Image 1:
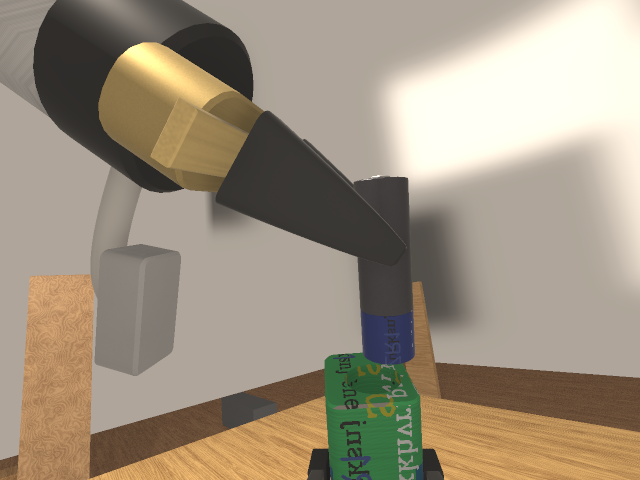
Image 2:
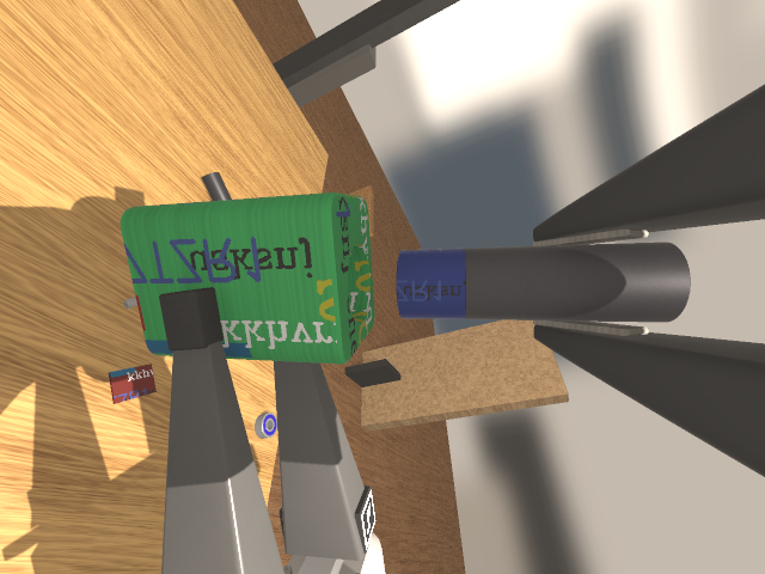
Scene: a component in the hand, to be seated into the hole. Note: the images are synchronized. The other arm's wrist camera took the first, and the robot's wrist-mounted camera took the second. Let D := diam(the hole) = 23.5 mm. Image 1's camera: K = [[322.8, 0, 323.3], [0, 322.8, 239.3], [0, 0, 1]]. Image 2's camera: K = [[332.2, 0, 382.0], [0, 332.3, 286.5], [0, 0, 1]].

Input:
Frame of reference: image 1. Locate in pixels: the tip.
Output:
(388, 353)
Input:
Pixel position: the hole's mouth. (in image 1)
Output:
(372, 378)
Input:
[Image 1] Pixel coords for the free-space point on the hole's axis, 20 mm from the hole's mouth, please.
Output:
(370, 331)
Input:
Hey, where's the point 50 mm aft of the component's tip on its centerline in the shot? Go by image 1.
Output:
(382, 231)
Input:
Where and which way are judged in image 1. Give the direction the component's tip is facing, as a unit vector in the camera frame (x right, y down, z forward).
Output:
[0.06, 0.99, 0.09]
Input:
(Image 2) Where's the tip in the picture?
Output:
(401, 284)
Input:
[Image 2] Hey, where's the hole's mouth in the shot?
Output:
(360, 283)
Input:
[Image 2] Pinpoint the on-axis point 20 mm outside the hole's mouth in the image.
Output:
(428, 282)
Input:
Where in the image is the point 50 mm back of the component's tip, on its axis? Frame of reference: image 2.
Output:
(580, 282)
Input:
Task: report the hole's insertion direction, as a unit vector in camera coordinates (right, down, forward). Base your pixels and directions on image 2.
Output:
[-0.98, 0.01, 0.22]
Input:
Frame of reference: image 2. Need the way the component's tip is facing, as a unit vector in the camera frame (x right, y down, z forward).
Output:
[-0.98, 0.01, 0.22]
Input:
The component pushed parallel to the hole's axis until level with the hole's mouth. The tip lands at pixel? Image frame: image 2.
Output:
(366, 284)
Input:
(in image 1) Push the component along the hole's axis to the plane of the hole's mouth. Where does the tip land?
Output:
(389, 379)
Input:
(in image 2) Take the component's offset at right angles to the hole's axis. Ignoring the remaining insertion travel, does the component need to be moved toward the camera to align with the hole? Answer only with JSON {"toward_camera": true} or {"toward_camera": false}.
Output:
{"toward_camera": true}
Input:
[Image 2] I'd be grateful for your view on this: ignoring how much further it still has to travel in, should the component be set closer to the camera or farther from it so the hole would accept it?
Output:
closer
